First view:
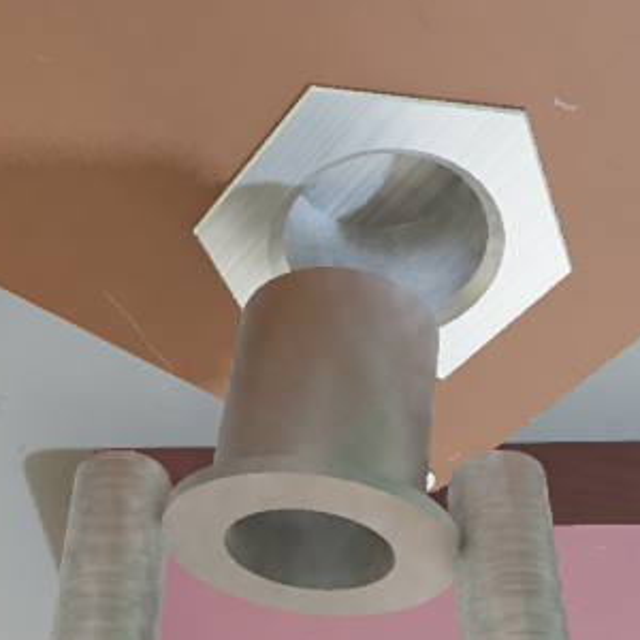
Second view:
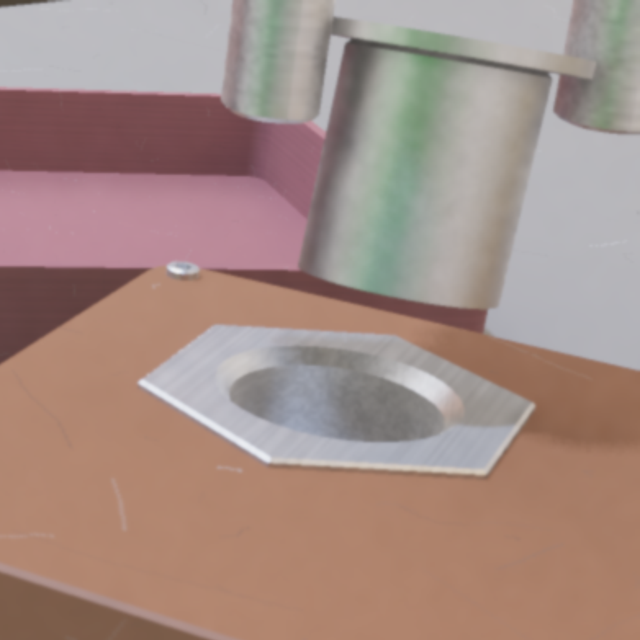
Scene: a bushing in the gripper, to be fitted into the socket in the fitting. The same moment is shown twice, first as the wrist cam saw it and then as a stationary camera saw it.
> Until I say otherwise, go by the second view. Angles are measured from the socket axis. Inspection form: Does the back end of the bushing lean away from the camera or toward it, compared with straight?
The back end leans 11° away from the camera.

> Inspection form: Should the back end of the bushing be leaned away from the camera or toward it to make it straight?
The back end should be leaned 11° toward the camera.

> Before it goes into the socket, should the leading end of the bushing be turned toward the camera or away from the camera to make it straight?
away

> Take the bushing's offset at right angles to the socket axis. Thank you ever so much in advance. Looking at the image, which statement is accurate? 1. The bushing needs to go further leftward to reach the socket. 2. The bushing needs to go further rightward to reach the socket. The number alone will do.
1

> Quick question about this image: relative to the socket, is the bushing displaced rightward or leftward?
It's displaced rightward.

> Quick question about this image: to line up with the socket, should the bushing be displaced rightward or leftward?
It should be displaced leftward.

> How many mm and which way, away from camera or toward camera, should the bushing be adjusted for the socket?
4.3 mm toward the camera.

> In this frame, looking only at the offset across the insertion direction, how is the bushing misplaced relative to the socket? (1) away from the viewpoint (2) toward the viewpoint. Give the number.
1

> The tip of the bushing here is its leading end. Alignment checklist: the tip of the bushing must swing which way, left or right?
right

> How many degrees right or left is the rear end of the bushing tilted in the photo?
3° right.

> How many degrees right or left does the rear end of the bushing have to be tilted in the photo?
3° left.
